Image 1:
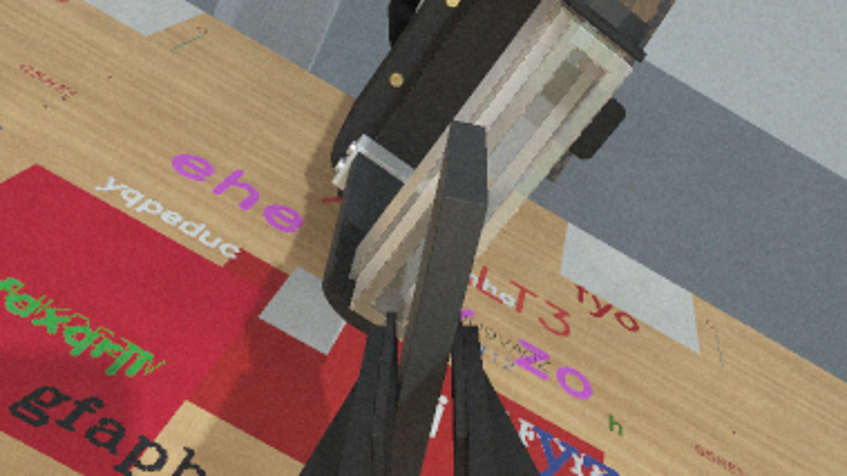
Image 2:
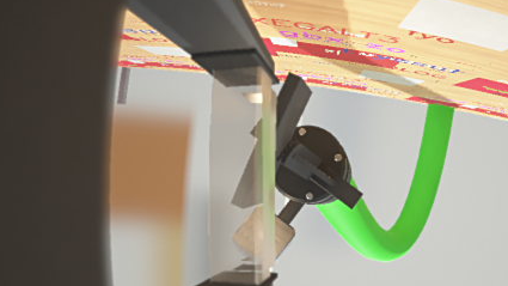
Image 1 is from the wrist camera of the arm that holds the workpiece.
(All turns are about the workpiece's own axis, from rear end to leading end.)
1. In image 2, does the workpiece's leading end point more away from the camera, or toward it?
toward

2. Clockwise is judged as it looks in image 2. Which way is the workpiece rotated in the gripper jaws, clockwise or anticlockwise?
anticlockwise

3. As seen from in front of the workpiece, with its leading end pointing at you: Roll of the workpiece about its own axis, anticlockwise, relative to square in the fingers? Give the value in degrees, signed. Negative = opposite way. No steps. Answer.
12
